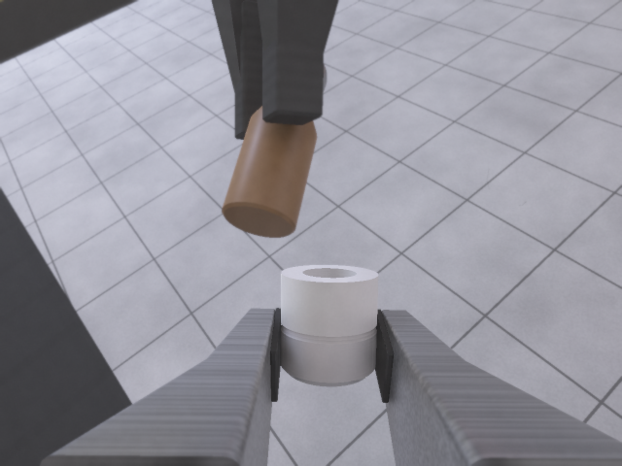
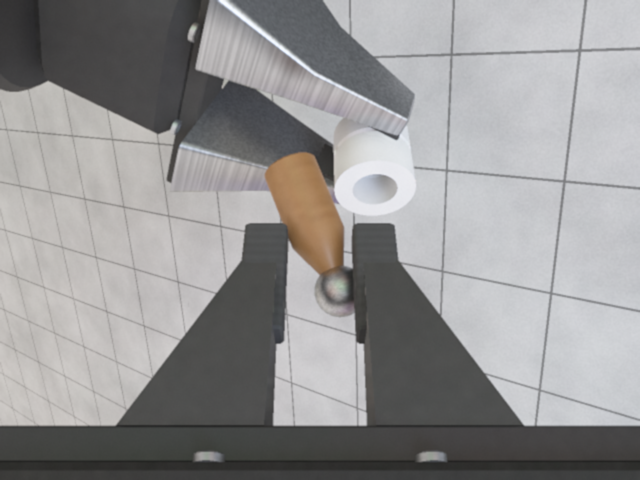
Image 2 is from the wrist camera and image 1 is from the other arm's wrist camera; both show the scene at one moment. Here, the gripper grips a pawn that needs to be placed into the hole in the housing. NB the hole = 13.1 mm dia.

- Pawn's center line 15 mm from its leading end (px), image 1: (278, 149)
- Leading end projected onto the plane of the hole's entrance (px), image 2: (291, 126)
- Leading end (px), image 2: (289, 165)

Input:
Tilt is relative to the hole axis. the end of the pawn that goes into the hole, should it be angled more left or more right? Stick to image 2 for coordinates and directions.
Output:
right

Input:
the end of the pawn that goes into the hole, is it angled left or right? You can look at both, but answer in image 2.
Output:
left
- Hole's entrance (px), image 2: (375, 189)
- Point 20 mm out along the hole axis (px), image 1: (331, 189)
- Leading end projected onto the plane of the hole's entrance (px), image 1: (257, 303)

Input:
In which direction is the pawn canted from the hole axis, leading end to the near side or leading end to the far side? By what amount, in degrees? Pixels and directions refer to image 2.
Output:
Near side, 22 deg

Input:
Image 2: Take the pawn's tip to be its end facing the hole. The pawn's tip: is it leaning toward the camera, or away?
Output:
toward

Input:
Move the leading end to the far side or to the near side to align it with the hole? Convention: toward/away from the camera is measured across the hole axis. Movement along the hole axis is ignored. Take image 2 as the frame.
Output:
Far side
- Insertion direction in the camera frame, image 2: [0.00, -0.80, 0.60]
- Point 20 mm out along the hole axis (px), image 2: (379, 245)
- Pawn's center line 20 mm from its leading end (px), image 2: (319, 241)
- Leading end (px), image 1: (258, 223)
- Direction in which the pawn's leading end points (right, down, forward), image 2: [-0.37, -0.90, 0.25]
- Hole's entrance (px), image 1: (329, 272)

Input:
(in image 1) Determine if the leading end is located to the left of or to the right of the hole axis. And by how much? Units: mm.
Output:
Left, 14.3 mm

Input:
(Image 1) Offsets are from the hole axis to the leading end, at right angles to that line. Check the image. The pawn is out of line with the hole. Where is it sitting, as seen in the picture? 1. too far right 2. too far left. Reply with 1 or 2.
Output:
2
